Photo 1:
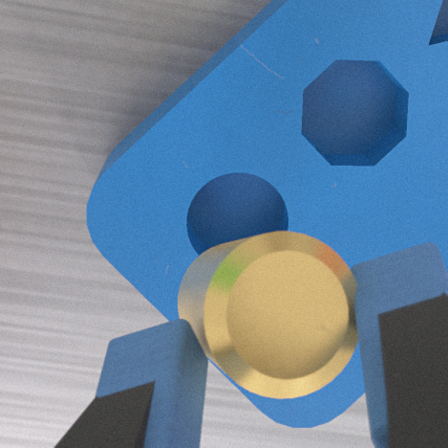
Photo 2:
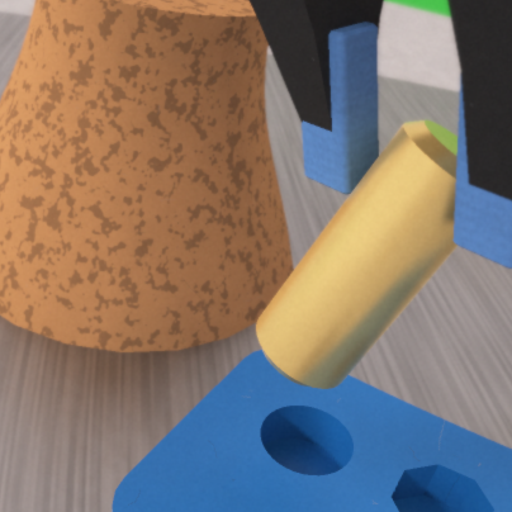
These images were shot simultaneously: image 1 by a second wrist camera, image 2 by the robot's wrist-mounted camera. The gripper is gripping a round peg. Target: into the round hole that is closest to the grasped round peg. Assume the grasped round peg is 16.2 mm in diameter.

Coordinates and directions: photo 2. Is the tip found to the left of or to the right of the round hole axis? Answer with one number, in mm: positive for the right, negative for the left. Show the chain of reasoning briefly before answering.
Tip at (294, 357), round hole at (307, 439)
Gap along the axis ≈ 18.8 mm
Pushed straight in, it lands at (273, 436)
Its miss has a component of 33.2 px to the left
Scale that way ≈ 5.79 px/mm
Offset = 33.2 / 5.79 = 5.7 mm
Answer: -5.7
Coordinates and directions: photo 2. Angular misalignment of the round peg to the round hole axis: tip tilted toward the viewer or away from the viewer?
toward
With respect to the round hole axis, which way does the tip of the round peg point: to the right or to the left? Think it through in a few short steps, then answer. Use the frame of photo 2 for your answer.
Tip at (294, 357)
30 mm back along its center line: (409, 212)
If it were straight, that would be at (342, 188)
The difference has a component of 72.0 px to the right
At about 7.34 px/mm, that's 72.0 / 7.34 = 9.8 mm
Its rear end leans asin(9.8 / 30) = 19° that way, so its tip points to the left
Answer: left
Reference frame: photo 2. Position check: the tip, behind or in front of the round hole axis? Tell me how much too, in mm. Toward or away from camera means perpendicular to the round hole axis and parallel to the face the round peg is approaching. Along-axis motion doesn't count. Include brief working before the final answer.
Photo 2: tip at (294, 357), round hole at (307, 439)
Photo 1: tip at (233, 300), round hole at (237, 222)
Let g be the gap along the axis, d the offset away from photo 2's camera, and s the offset to the right in photo 2
s ≈ -5.7 mm
In photo 2 it looks 11.6 mm out along the axis: 0.7 g + 0.72 d + 0.02 s = 11.6
In photo 1 it looks 10.7 mm out along the axis: 0.28 g - 0.61 d - 0.74 s = 10.7
Solving: g = 18.8 mm, d = -2.0 mm
Answer: 2.0 mm in front
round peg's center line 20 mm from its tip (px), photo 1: (254, 305)
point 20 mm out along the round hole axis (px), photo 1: (243, 263)
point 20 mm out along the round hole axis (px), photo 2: (333, 354)
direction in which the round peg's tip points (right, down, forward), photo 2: [-0.60, 0.76, 0.27]
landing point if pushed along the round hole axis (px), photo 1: (229, 257)
